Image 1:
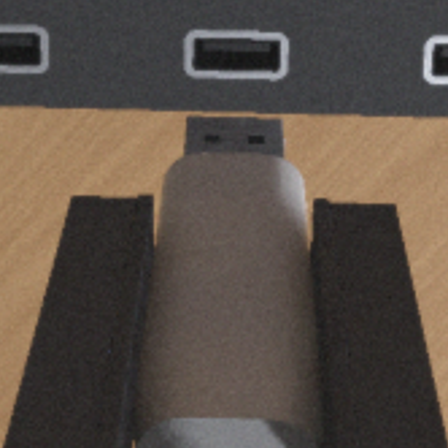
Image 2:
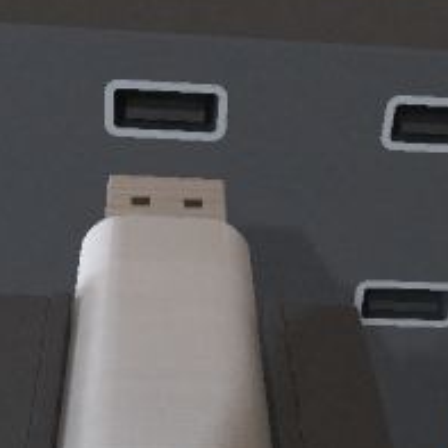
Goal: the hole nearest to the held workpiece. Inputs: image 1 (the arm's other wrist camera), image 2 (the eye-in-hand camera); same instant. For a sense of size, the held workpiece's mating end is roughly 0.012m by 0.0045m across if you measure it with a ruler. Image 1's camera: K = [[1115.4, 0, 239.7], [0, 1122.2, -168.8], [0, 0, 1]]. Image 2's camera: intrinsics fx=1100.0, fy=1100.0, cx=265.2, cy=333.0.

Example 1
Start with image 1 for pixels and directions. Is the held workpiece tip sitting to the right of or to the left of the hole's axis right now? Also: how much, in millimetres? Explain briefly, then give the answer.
Tip at [234, 132], hole at [236, 54]
Gap along the axis ≈ 21.7 mm
Pushed straight in, it lands at [236, 54]
Its miss has a component of 0.0 px to the right
Scale that way ≈ 6.94 px/mm
Offset = 0.0 / 6.94 = 0.0 mm
=> 0.0 mm
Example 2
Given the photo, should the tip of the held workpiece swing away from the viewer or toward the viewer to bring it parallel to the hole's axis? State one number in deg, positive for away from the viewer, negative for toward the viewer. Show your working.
If it were straight, the held workpiece would be seen about 30° from end-on
It's seen about 30° from end-on
Its tail end leans 30 - 30 = 0°
=> 0
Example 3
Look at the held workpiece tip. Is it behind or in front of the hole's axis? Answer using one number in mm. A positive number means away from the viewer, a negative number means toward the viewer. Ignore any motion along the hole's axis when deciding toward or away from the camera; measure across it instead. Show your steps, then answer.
Image 1: tip at [234, 132], hole at [236, 54]
Image 2: tip at [166, 195], hole at [166, 110]
Let g be the gap along the axis, d the offset away from image 1's camera, and s the offset to the right in image 1
s ≈ 0.0 mm
In image 1 it looks 9.4 mm out along the axis: 0.43 g + 0.9 d = 9.4
In image 2 it looks 8.8 mm out along the axis: 0.41 g - 0.91 d - 0.04 s = 8.8
Solving: g = 21.7 mm, d = 0.1 mm
=> +0.1
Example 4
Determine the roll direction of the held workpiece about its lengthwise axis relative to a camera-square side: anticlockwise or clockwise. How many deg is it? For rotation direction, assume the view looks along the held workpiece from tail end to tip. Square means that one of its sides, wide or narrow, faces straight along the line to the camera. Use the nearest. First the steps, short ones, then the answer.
Across its tip, its midline runs from [186, 131] to [282, 133]
Square to the camera, that would run from [186, 131] to [282, 133]
So it's rolled about 0°
=> 0°
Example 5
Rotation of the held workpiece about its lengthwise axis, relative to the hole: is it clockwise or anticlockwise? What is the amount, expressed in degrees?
0°
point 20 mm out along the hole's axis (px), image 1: [234, 125]
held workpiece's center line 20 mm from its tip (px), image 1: [232, 227]
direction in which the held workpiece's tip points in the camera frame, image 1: [0.01, -0.25, 0.97]
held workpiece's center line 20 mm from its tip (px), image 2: [165, 299]
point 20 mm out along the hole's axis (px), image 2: [166, 187]
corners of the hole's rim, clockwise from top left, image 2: [113, 87], [219, 93], [216, 132], [113, 127]
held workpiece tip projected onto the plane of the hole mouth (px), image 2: [166, 110]
